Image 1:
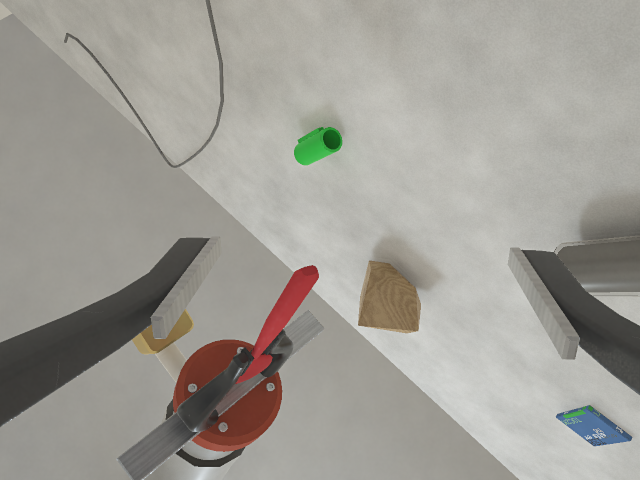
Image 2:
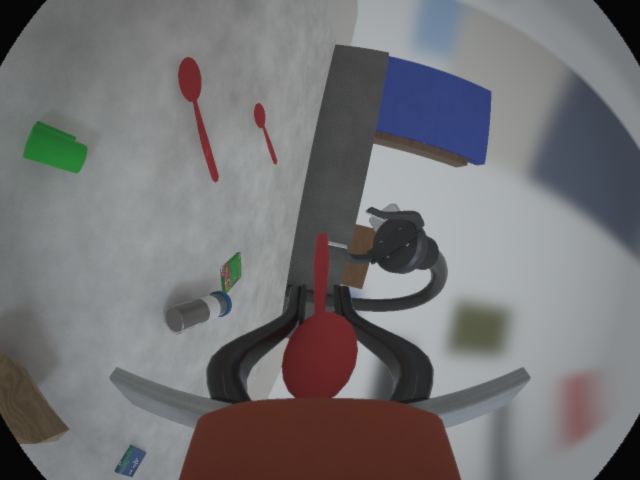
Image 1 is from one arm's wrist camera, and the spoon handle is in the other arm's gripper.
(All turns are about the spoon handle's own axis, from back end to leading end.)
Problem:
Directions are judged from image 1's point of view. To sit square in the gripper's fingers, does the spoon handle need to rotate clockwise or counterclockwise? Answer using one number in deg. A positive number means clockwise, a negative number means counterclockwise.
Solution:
-21
